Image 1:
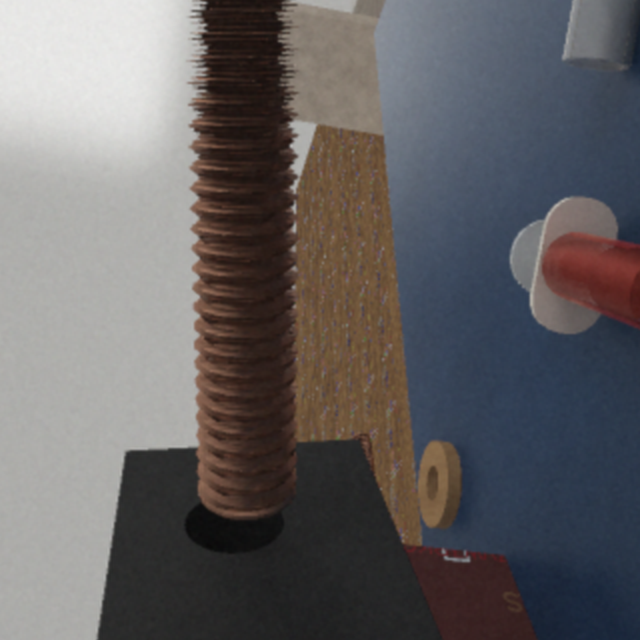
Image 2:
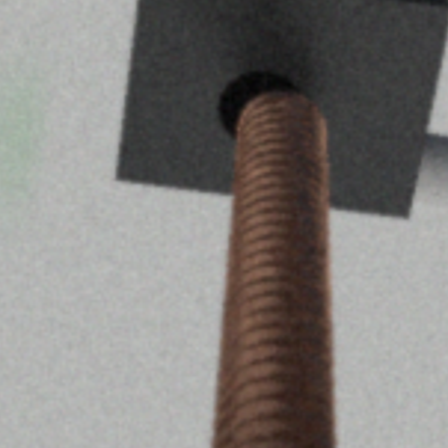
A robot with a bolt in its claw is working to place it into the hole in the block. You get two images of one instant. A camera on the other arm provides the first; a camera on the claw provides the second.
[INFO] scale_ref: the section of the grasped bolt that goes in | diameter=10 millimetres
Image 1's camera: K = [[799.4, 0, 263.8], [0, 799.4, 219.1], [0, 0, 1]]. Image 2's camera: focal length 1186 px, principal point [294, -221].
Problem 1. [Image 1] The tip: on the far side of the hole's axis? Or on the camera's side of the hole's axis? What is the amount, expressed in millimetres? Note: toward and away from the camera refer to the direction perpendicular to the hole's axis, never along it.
camera's side, 2.3 mm
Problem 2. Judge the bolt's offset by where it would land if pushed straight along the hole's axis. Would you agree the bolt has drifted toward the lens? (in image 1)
Yes
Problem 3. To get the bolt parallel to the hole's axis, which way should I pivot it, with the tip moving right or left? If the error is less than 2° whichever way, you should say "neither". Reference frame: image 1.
neither
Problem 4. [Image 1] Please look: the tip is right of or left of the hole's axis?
right
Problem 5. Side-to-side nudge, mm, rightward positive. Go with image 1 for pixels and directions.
-1.4 mm
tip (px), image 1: [247, 493]
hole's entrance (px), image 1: [234, 521]
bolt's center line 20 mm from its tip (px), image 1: [245, 302]
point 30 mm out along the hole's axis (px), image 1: [230, 241]
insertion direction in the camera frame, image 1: [0.01, 0.97, 0.23]
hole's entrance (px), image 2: [261, 109]
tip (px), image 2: [282, 126]
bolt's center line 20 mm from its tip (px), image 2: [279, 245]
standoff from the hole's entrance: 4.7 mm
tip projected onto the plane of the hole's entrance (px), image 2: [282, 103]
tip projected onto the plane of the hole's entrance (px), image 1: [248, 535]
